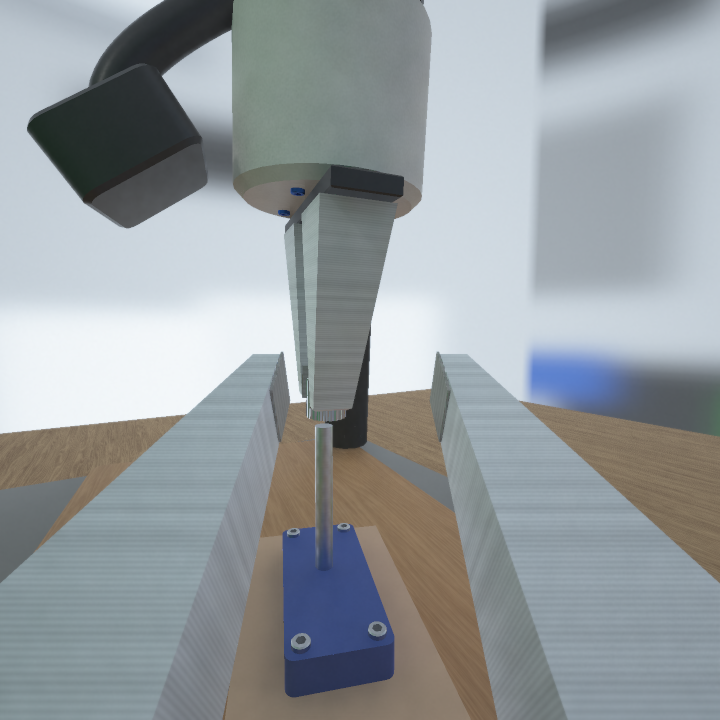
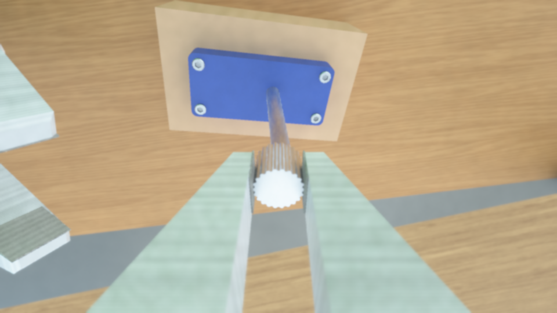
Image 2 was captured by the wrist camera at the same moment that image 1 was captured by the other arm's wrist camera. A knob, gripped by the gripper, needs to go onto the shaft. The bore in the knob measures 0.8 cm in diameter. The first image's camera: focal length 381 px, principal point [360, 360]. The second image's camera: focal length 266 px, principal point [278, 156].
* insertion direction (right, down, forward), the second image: [-0.07, -0.57, 0.82]
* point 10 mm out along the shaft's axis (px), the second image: [283, 167]
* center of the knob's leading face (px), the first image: [326, 415]
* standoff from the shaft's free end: 5 mm

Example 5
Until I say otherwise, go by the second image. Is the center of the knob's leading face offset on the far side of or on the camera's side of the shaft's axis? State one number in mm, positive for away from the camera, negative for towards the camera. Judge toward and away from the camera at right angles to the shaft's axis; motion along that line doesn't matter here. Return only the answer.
1
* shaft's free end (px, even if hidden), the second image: [281, 152]
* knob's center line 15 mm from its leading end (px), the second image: [278, 188]
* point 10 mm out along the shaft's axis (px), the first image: [323, 402]

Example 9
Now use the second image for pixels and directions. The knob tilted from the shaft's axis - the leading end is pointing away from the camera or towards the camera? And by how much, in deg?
0 degrees

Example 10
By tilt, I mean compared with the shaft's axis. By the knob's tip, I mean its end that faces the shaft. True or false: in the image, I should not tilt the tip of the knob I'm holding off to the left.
False

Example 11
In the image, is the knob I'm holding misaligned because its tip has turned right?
Yes
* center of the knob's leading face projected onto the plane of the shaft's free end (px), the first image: [326, 426]
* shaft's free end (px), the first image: [323, 425]
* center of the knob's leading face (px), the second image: [278, 161]
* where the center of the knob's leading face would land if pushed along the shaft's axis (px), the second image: [277, 154]
